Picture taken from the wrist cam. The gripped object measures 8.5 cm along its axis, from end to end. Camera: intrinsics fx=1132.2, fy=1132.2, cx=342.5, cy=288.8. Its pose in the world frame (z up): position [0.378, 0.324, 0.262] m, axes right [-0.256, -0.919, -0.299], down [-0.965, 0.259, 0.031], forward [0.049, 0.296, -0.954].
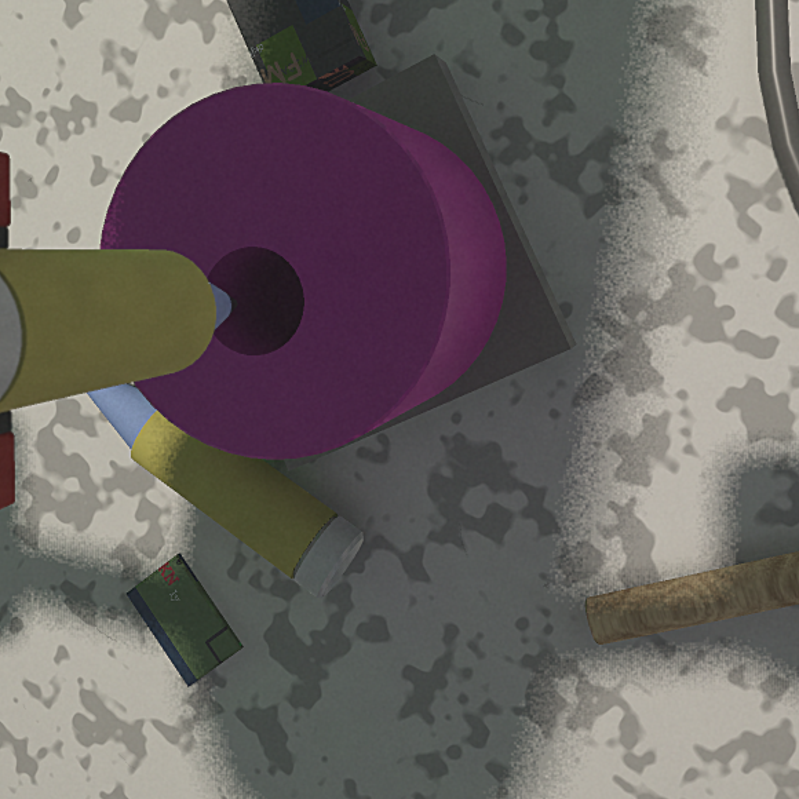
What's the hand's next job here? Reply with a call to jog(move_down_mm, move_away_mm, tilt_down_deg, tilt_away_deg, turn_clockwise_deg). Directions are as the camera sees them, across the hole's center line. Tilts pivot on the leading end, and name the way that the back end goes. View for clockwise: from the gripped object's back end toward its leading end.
jog(-0.1, 0.2, 0, 0, 0)

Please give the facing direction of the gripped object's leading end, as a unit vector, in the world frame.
[0.00, 0.00, -1.00]

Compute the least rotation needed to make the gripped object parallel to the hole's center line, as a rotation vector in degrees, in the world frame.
[0, 0, 0]

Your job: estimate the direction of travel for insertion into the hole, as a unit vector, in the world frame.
[0.00, 0.00, -1.00]

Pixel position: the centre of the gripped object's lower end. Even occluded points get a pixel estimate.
(232,303)

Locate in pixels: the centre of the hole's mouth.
(252,301)

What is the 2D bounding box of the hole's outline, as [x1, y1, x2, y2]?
[202, 246, 304, 355]

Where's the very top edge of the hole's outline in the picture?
(246,247)

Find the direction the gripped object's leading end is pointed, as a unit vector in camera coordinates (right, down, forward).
[0.30, -0.03, 0.95]

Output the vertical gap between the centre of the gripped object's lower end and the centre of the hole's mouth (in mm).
9.8

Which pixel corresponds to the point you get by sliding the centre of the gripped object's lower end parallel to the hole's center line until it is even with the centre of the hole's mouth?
(253,301)

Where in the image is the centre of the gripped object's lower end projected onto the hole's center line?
(231,303)

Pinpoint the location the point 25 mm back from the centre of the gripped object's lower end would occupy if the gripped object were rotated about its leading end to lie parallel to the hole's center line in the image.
(167,311)
